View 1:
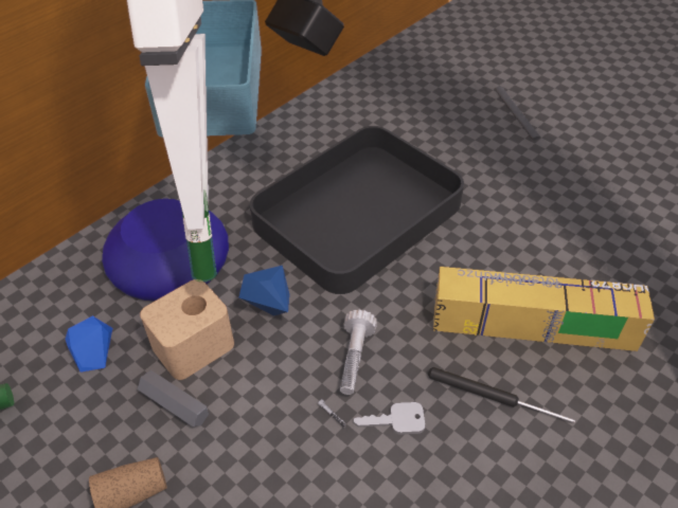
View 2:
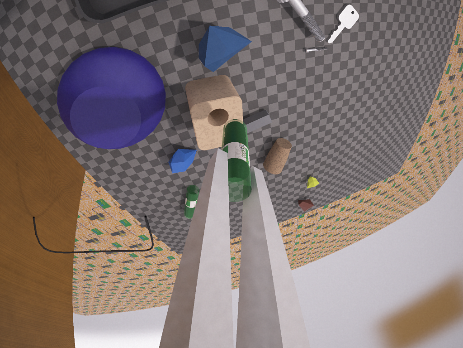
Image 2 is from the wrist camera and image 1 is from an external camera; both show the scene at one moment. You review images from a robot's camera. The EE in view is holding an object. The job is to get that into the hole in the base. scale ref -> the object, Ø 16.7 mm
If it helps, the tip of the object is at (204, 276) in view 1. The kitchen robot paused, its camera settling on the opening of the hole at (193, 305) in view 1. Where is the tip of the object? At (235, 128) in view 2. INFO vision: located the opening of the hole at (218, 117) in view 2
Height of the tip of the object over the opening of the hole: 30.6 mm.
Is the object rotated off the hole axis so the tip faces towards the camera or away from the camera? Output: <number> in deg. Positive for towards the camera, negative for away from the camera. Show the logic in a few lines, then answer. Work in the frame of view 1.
Tip at (204, 276)
30 mm back along its center line: (199, 237)
If it were straight, that would be at (197, 246)
The difference has a component of 10.0 px away from the camera
At about 1.1 px/mm, that's 10.0 / 1.1 = 9.1 mm
Its rear end leans asin(9.1 / 30) = 18° that way, so its tip points towards the camera
Answer: 18
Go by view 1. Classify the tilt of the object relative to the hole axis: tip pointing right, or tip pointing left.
left
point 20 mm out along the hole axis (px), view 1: (189, 287)
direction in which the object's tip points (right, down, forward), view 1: [0.03, 0.87, 0.49]
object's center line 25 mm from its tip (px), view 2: (234, 148)
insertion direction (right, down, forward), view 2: [-0.25, -0.74, 0.62]
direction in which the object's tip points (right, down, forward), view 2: [0.02, -0.64, 0.77]
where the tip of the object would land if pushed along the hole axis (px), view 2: (225, 106)
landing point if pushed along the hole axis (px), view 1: (210, 303)
